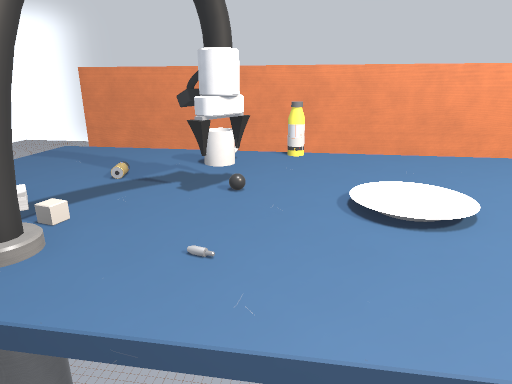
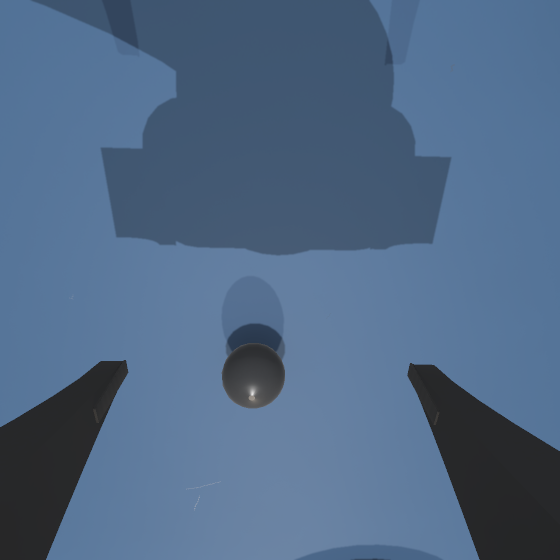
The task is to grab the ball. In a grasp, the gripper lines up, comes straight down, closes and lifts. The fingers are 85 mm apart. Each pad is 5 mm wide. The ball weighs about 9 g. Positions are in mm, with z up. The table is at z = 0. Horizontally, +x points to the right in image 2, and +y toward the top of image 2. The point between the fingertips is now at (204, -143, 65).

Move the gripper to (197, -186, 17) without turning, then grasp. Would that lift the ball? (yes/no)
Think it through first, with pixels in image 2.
Open fingertips: (167, 374) and (344, 376)
Their height above the table: 17 mm
Way in: clear.
The fingers overlap it by 14 mm from their tips.
Width at the pads: 29 mm
Once gripped, the pads press on it about 10° from head-on.
Weight: about 9 g
Center of mass: (253, 374), 1 mm horizontally from the middle of where it's gripped
The pads can hold that.
Answer: yes

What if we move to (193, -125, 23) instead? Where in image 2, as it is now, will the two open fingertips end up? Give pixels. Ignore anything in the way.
(132, 259) and (349, 263)

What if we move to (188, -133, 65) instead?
(64, 336) and (359, 339)
